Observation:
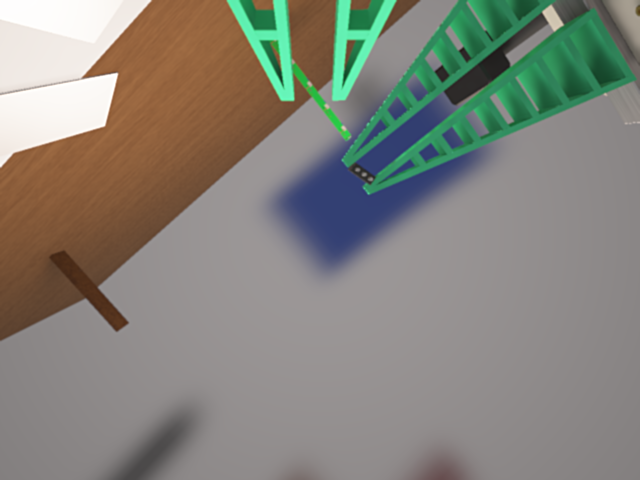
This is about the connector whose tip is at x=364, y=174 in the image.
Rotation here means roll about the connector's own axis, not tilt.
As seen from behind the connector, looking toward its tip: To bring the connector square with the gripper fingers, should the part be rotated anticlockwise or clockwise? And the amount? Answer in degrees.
16° anticlockwise

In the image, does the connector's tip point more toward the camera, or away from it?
Toward

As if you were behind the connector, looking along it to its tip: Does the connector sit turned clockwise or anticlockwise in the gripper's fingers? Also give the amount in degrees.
16° clockwise

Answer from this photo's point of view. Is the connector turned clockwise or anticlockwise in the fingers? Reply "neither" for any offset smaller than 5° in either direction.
Anticlockwise

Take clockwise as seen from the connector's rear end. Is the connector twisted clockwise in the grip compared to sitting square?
Yes
